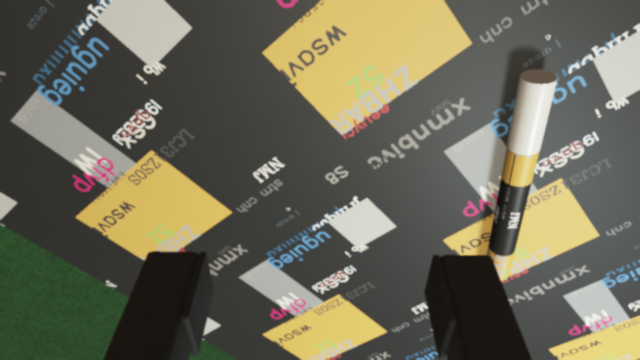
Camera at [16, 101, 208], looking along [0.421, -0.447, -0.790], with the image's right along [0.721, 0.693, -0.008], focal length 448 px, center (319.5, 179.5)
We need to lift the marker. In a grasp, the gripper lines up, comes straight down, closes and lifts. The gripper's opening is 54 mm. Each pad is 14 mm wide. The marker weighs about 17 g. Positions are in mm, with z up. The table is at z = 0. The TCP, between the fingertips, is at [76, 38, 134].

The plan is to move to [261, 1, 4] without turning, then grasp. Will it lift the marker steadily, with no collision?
No
